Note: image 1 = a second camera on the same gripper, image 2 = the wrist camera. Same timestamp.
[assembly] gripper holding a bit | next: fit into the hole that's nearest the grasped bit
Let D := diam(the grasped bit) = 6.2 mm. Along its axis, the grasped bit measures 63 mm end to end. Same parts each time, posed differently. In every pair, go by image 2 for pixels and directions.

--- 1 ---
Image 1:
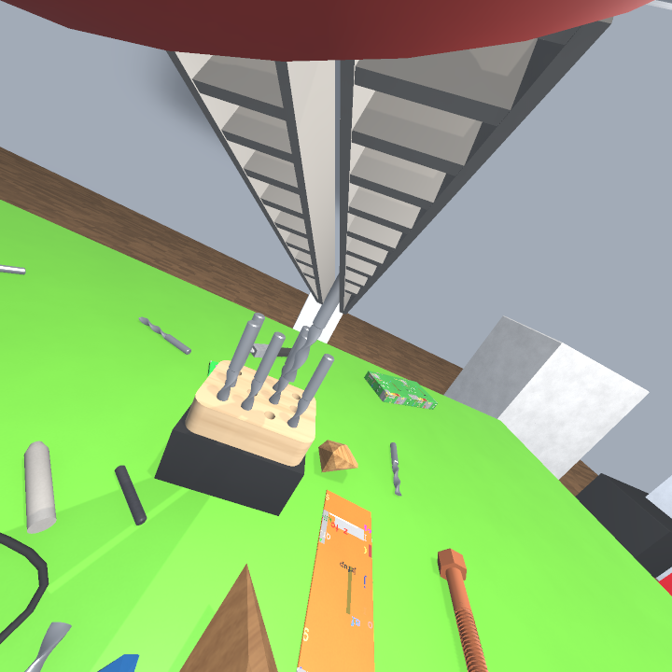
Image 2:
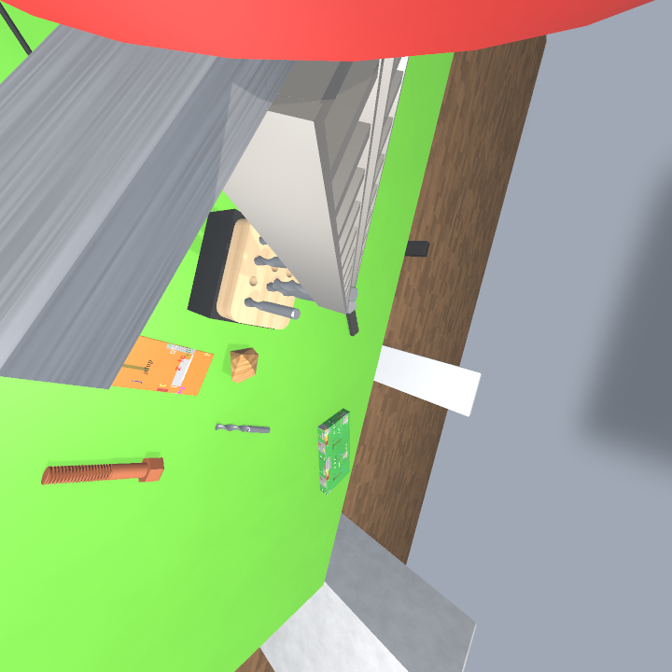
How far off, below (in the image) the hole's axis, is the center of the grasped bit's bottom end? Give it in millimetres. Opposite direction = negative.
-1
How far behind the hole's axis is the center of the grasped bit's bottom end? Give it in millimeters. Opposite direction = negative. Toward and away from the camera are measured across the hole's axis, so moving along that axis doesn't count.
-4

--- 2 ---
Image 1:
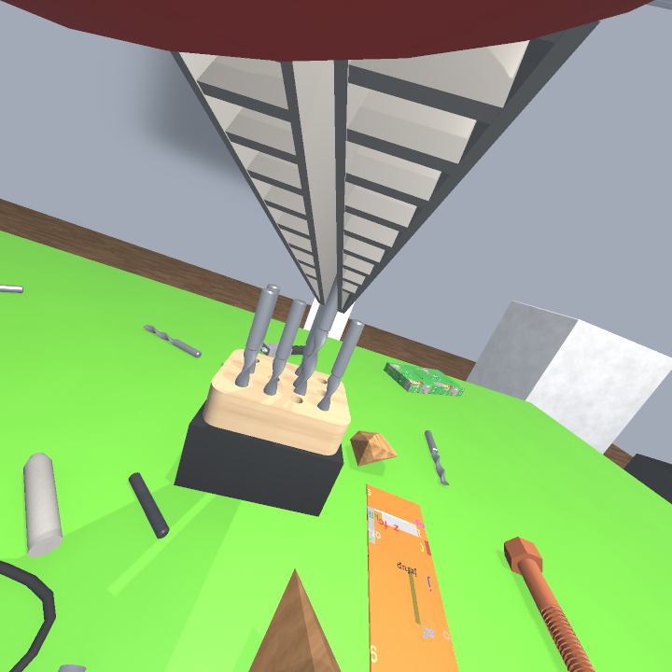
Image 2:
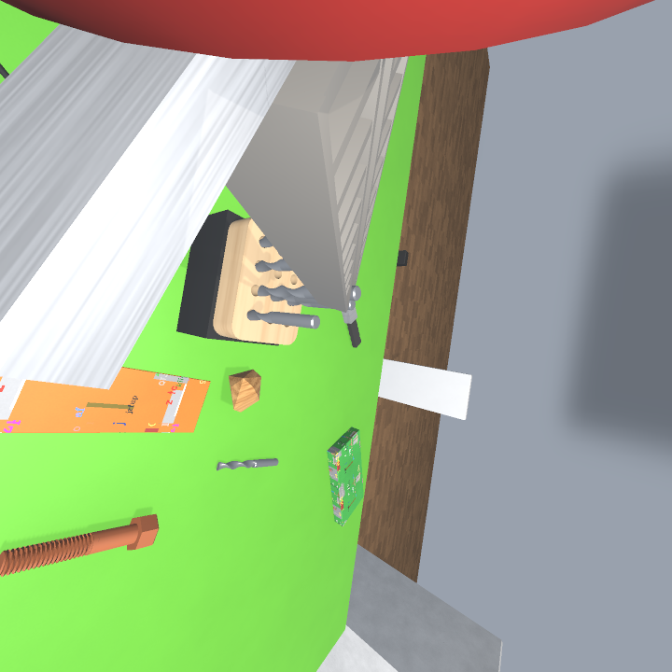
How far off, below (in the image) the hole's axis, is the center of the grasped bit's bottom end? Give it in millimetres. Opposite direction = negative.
0
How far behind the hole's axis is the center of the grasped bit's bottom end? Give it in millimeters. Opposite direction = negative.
0
